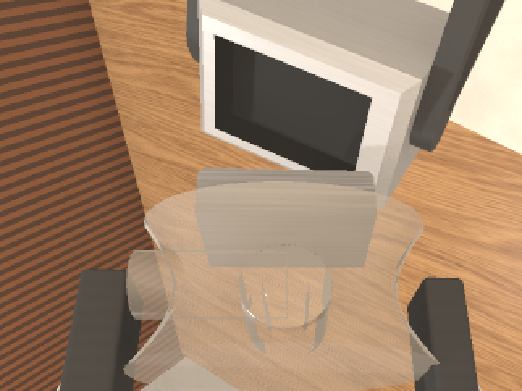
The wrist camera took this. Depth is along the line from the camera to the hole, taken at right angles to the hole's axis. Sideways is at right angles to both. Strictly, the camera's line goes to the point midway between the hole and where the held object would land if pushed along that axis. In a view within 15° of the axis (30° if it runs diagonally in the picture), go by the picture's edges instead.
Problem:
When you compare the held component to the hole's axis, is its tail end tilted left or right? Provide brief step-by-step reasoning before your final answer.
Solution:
Leading end at (287, 199)
30 mm back along its center line: (287, 348)
If it were straight, that would be at (199, 305)
The difference has a component of 96.5 px right
At about 6.15 px/mm, that's 96.5 / 6.15 = 15.7 mm
Its tail end leans asin(15.7 / 30) = 32° that way, so its leading end points left
Final answer: Right
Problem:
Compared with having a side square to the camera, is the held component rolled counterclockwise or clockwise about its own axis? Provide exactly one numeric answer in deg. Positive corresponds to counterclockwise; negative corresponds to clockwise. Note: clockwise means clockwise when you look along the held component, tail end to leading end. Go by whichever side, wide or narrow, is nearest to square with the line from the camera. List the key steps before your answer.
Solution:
Across its leading end, its midline runs from (210, 198) to (363, 200)
Square to the camera, that would run from (210, 197) to (362, 201)
So it's rolled about 1° counterclockwise
Final answer: 1
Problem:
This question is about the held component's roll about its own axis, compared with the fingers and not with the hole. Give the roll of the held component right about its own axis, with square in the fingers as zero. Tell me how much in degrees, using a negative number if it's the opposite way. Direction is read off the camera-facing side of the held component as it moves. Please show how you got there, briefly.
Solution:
Across its leading end, its midline runs from (210, 198) to (363, 200)
Square in the fingers, that would run from (210, 195) to (362, 202)
So it's rolled about 3° left
Final answer: -3
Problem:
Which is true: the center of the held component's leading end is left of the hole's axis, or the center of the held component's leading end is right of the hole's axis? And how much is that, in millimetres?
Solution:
10.7 mm right
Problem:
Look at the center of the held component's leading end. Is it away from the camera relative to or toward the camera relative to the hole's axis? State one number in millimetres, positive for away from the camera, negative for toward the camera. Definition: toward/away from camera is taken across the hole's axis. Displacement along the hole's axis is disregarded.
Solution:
6.9
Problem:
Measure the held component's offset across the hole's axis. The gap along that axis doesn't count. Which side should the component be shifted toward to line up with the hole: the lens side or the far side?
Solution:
the lens side
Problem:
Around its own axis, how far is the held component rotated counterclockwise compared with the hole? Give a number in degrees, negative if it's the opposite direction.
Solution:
3
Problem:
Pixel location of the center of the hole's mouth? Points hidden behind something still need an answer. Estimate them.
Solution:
(286, 114)
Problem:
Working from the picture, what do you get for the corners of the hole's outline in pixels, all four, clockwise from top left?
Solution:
(214, 34), (372, 97), (351, 186), (215, 128)
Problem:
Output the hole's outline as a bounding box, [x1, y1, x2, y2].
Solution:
[214, 34, 372, 186]
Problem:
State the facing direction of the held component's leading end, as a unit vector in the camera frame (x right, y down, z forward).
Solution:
[-0.04, -0.91, 0.42]
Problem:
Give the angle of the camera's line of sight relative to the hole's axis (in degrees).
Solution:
40
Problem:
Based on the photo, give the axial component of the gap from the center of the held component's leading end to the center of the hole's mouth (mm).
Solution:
9.1
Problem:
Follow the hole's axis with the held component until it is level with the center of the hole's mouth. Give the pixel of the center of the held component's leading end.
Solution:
(308, 174)
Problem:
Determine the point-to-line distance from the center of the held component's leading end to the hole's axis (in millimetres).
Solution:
12.8
